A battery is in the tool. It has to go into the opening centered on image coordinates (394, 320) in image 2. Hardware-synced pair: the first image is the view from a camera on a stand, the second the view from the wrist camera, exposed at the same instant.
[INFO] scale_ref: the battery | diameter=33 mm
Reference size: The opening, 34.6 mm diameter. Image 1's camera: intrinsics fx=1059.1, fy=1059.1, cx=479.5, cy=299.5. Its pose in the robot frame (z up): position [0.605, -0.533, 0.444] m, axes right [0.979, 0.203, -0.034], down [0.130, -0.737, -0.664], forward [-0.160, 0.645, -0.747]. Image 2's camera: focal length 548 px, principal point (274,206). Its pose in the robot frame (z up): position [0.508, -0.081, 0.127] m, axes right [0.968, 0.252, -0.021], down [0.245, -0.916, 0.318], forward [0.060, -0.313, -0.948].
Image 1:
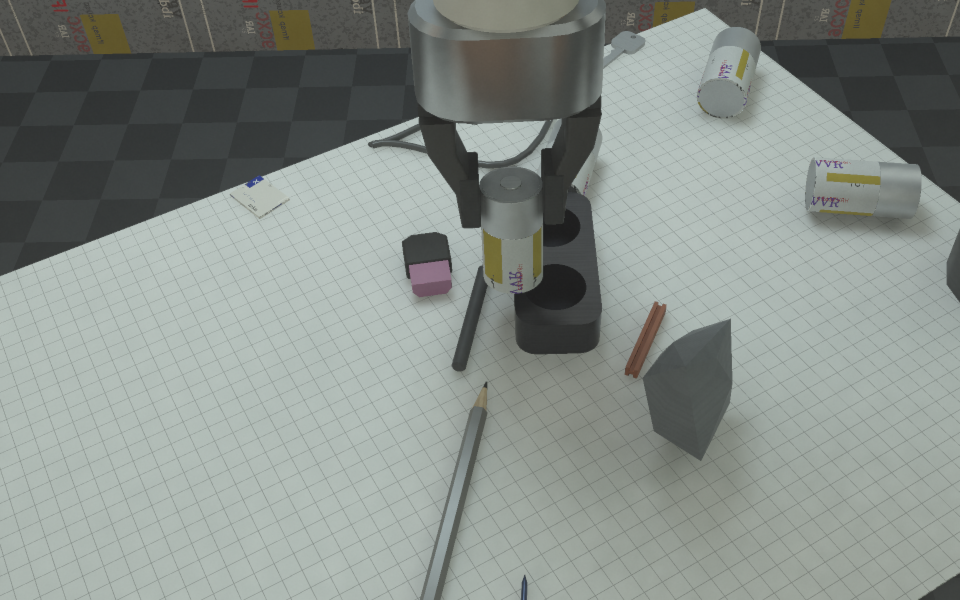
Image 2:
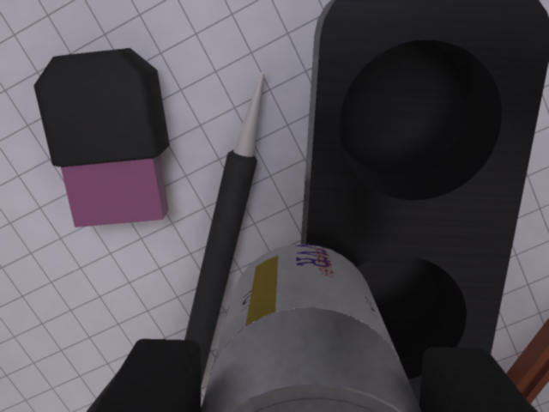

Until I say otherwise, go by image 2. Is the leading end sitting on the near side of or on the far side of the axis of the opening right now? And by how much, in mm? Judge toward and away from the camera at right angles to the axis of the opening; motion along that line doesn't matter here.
near side, 10.3 mm
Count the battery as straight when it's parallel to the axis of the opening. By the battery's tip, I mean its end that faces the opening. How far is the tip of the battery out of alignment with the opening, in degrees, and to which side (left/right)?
2 degrees, left
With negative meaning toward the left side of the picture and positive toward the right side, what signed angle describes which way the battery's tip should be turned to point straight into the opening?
+2°
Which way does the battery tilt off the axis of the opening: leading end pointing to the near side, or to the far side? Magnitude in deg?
far side, 7°
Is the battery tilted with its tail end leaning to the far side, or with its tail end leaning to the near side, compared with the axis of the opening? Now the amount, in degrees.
near side, 7°
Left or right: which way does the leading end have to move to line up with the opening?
right
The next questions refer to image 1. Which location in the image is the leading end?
(513,274)
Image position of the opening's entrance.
(555,286)
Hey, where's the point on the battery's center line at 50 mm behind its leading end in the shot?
(511,201)
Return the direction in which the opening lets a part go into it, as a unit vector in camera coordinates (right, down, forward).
[0.03, 0.66, 0.75]
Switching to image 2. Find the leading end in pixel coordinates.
(301,312)
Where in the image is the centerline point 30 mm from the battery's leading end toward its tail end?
(305,379)
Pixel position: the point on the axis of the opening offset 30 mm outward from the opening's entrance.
(423,402)
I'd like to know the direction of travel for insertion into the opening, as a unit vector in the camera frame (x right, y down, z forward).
[0.02, -0.32, 0.95]
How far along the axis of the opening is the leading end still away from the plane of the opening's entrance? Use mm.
6.0 mm
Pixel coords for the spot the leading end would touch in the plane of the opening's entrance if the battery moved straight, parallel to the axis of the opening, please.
(300,300)
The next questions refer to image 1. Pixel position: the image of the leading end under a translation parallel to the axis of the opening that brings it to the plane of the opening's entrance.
(513,282)
